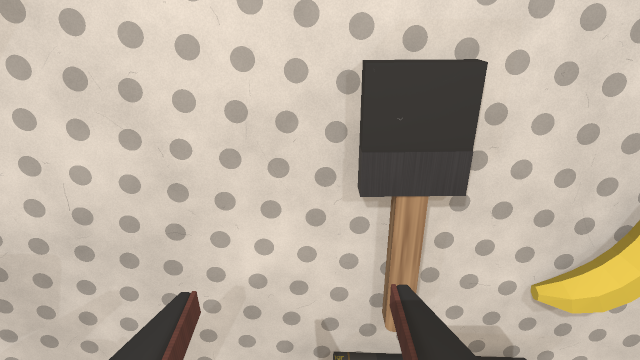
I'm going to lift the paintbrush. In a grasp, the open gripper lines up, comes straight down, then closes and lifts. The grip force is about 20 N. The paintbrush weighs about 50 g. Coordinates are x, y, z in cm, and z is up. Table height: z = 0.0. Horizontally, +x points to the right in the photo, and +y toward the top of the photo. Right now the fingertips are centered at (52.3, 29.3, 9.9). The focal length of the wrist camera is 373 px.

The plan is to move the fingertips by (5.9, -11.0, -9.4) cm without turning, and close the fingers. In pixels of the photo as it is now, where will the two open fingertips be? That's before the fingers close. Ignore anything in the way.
(345, 328) and (438, 325)

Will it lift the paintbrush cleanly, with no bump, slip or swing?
No.

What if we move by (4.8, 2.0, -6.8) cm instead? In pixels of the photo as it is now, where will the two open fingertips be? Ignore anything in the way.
(332, 167) and (465, 162)

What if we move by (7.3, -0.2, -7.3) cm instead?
(379, 203) and (503, 199)
